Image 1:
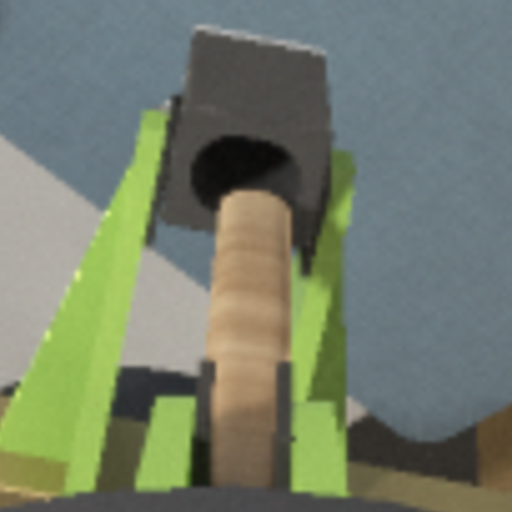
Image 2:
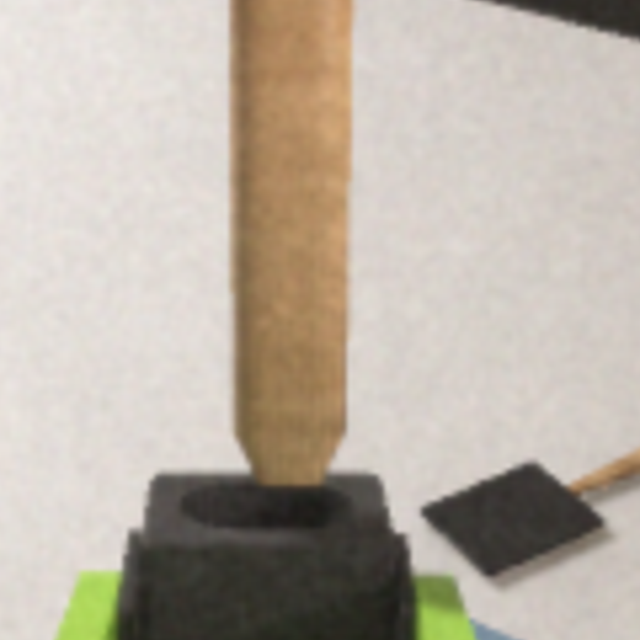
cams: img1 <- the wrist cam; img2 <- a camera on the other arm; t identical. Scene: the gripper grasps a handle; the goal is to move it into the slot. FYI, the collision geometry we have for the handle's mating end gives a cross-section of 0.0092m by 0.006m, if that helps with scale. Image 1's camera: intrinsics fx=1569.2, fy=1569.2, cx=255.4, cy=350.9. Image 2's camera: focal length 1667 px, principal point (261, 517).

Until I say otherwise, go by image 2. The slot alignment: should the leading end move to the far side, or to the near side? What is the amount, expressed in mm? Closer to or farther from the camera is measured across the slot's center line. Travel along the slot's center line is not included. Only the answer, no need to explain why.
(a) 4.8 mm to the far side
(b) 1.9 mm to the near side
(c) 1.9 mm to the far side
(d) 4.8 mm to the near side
c
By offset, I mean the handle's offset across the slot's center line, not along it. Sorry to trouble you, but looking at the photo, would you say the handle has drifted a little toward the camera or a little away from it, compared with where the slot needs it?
toward
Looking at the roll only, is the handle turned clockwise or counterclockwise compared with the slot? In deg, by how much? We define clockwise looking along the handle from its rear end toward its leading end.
0°
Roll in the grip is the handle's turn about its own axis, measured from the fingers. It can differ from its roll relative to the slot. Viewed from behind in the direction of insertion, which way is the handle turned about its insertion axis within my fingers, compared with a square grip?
Clockwise
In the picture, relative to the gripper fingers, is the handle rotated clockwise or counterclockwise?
It's rotated clockwise.
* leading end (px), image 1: (255, 203)
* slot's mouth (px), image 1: (245, 179)
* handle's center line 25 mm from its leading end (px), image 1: (252, 282)
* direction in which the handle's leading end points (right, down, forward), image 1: [0.02, -0.45, 0.89]
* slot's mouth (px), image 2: (267, 504)
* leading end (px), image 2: (288, 478)
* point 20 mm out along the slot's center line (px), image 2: (268, 266)
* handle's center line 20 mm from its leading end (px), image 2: (289, 233)
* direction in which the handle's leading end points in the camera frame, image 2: [0.00, 0.94, 0.35]
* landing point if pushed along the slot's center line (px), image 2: (288, 513)
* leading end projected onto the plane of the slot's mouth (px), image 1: (256, 195)
